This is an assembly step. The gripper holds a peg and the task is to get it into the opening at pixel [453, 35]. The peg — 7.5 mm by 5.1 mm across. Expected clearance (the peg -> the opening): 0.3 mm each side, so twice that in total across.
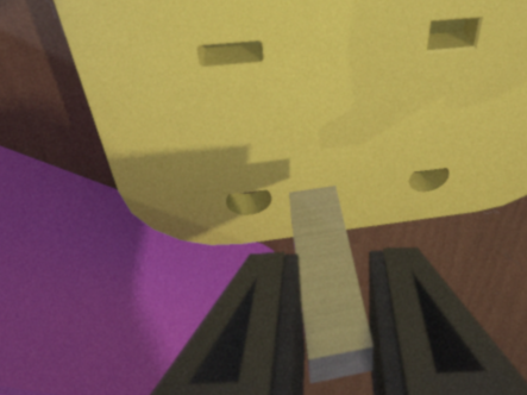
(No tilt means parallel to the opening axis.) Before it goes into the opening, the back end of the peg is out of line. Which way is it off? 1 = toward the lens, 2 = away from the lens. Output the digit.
1
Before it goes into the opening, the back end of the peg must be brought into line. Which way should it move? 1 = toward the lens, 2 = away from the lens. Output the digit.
2
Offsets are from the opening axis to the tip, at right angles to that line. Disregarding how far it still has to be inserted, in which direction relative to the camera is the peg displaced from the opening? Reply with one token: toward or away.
away
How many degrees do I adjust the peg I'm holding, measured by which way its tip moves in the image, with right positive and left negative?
2°
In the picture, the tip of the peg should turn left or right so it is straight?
right
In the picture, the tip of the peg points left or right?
left
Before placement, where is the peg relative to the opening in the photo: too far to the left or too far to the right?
It's too far to the left.
